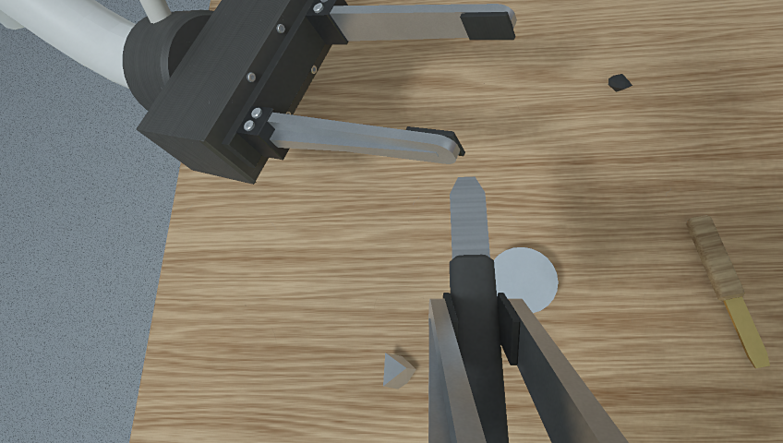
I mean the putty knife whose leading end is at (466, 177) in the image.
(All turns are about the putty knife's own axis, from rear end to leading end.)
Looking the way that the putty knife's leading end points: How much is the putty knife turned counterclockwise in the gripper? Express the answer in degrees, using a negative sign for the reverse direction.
7
